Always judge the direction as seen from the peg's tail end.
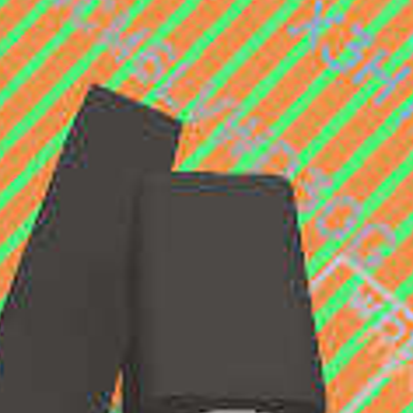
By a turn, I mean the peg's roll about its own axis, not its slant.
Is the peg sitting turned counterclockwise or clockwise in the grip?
Clockwise
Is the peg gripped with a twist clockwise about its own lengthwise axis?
Yes
